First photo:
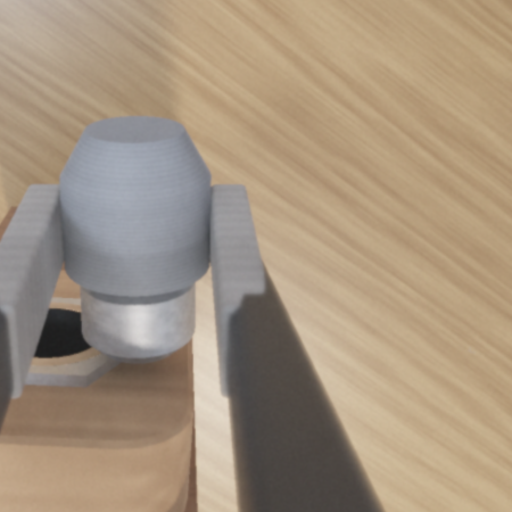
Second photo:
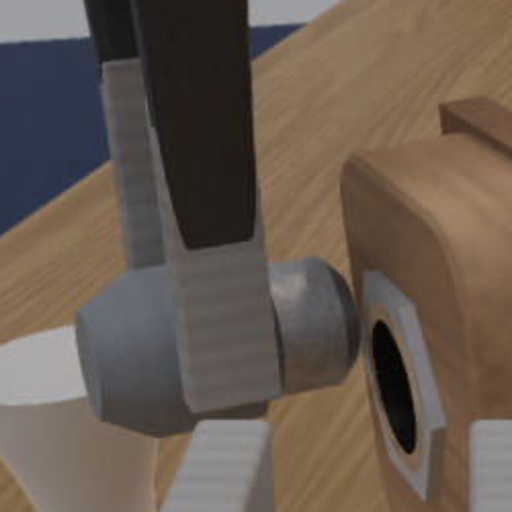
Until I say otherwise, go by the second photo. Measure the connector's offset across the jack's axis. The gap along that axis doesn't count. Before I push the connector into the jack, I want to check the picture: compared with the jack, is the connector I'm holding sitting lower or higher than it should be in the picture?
higher

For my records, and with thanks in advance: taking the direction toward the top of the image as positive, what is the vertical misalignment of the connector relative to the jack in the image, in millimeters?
+11 mm

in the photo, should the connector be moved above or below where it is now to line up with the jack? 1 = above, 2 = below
2

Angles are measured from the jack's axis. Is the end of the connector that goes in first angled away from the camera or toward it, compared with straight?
away

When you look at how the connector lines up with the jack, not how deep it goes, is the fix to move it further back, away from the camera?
No

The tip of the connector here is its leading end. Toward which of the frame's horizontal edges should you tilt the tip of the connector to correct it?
Toward the top edge

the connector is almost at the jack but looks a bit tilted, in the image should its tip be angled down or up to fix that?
its tip should be angled up.

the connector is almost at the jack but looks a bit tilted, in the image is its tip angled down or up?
its tip is angled down.
